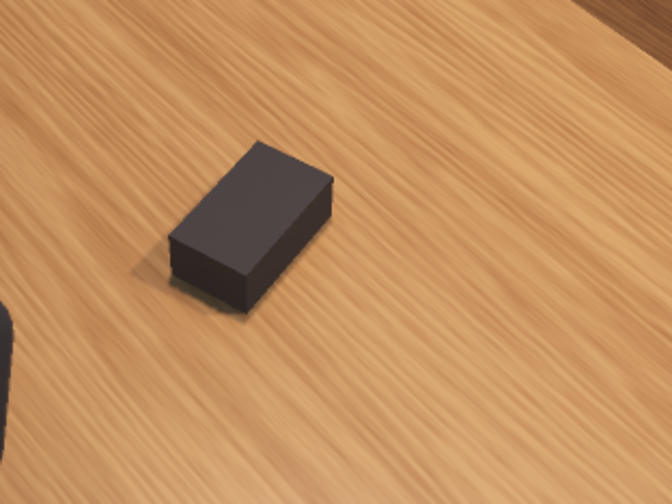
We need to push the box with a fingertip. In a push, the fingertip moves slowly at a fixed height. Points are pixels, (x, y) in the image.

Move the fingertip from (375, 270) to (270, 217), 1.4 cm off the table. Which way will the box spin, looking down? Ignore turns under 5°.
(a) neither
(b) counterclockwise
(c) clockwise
b
